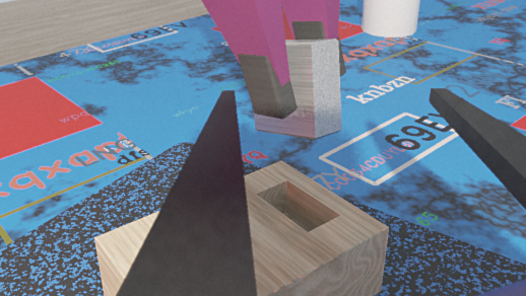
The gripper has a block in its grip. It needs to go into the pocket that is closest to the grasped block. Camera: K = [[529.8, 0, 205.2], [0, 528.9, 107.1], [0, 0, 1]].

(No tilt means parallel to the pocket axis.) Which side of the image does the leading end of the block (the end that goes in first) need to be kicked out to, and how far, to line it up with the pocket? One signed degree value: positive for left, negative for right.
5°

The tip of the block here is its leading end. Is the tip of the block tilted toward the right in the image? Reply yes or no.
yes

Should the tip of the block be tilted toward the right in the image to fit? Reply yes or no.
no

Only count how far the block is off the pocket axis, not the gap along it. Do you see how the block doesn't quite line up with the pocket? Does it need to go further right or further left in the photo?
It needs to go further right.

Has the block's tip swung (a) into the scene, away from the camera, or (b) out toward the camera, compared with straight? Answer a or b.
b
